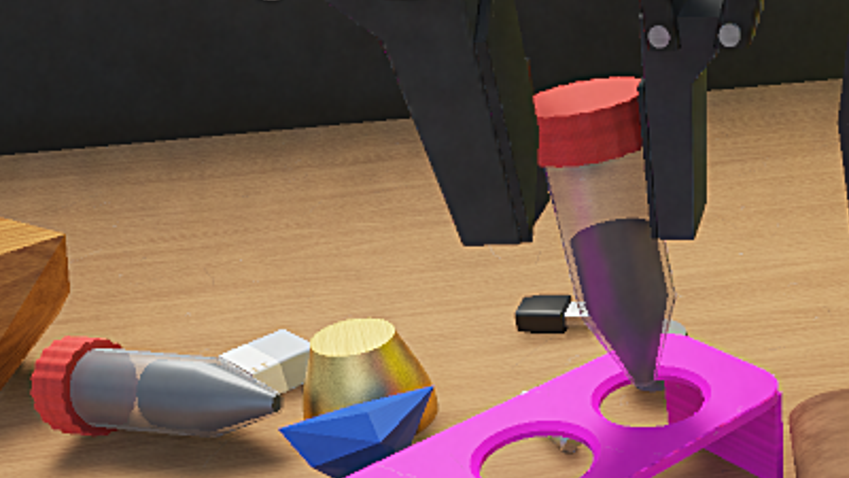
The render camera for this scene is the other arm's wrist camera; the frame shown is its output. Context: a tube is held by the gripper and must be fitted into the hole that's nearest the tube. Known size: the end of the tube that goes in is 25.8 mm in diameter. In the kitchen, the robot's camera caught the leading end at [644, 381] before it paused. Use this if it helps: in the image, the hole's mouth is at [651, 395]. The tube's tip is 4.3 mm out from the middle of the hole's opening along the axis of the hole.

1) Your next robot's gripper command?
Tilt the tube's top 6 degrees to the right, pivoting on its leading end. Shift the tube 0.14 cm to the right. Then push it straight in.
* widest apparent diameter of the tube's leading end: 23 px
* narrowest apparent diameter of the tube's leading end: 11 px
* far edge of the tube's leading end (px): [644, 376]
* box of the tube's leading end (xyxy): [632, 375, 656, 387]
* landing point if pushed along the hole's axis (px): [645, 394]
